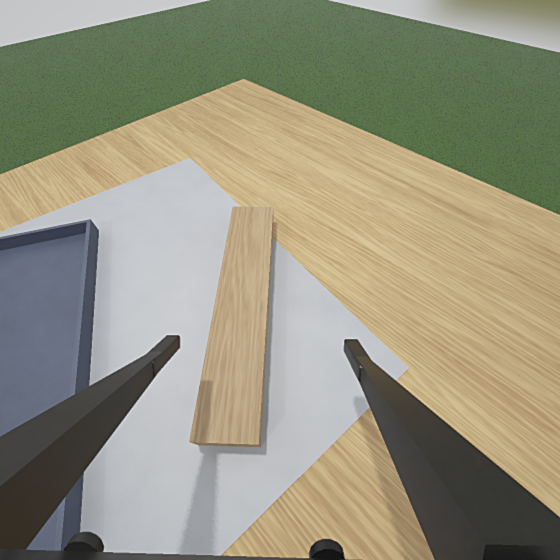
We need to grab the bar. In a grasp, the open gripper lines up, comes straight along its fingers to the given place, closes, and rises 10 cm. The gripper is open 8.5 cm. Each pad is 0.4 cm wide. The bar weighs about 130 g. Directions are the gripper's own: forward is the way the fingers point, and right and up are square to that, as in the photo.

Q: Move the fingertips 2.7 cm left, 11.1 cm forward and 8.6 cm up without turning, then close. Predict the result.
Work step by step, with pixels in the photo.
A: Open fingertips: [191, 194] and [290, 196]
Their height above the table: 6.4 cm
Way in: clear.
Between the pads: nothing. They close 5.4 cm to the side of it.
Answer: The fingers miss it, and close on air.

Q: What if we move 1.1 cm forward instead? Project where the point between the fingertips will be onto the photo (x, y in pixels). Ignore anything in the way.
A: [263, 335]

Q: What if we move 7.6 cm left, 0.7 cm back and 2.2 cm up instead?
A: [103, 303]
